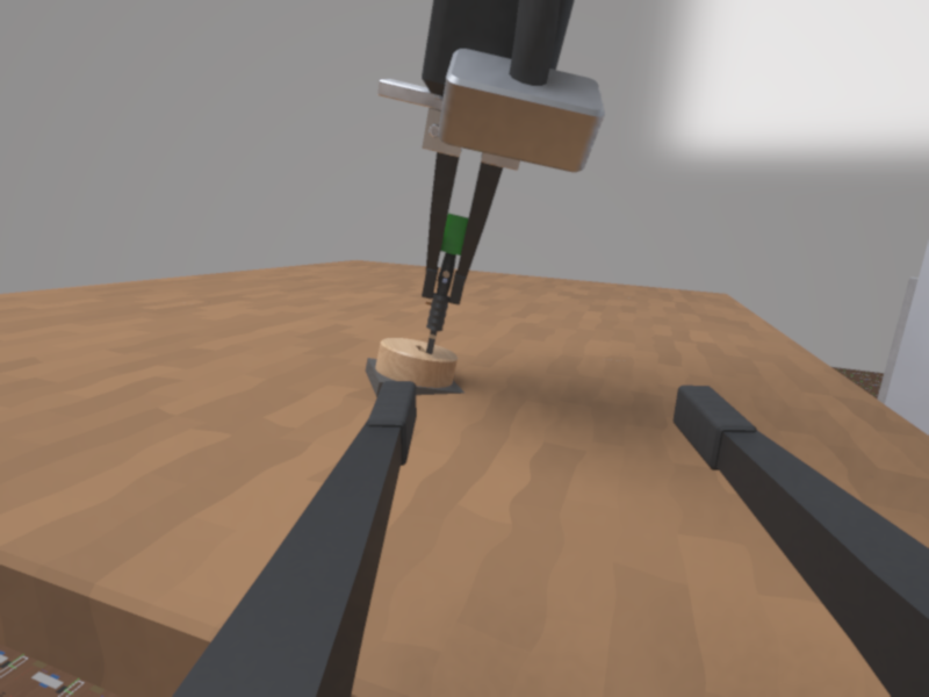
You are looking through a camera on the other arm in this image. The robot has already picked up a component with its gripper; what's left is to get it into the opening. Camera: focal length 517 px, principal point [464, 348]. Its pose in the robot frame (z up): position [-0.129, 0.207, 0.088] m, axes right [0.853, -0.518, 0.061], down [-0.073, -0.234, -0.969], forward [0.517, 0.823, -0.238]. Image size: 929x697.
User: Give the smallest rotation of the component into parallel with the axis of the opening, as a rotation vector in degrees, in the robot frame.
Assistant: [1, 0, 0]

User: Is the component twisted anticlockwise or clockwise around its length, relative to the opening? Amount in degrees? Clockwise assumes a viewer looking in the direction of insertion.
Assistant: 16° clockwise

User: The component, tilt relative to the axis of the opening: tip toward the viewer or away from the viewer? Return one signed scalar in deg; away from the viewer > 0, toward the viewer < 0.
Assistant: -1

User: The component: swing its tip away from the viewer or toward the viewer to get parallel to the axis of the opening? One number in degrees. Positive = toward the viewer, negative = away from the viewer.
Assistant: -1

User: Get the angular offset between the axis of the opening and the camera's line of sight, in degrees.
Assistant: 78

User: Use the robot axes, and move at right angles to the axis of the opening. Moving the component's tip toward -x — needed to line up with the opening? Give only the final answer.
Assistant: Yes

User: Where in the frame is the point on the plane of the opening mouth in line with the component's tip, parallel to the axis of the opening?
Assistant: [429, 352]

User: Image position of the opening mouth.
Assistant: [420, 348]

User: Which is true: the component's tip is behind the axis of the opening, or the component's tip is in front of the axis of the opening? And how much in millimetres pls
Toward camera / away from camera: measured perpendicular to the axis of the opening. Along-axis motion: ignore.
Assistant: Unclear from this view: probably between 11 mm in front and 3 mm behind. I'd look again from closer, or from another side.

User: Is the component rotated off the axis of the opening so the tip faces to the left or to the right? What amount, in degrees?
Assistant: 0°

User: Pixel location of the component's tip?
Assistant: [429, 351]

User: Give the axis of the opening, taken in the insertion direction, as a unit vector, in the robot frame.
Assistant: [-0.17, 0.04, -0.99]

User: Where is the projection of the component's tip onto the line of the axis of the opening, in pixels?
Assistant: [421, 348]

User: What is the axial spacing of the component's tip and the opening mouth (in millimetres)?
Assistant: 1

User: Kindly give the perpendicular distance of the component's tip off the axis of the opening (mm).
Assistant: 7
